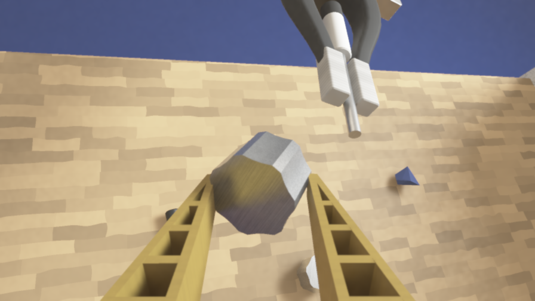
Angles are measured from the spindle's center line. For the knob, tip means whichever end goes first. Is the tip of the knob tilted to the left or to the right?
The tip is tilted to the right.
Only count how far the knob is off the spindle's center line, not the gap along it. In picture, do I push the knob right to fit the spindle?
Yes
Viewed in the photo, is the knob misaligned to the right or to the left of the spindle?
Left
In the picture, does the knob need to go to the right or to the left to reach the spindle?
It needs to go to the right.
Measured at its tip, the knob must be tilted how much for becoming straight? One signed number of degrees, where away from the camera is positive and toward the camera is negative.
-31°
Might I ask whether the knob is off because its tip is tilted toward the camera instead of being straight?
No
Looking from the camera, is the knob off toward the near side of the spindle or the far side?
Far side
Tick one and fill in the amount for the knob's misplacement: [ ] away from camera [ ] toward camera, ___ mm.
Away from camera, 5.4 mm
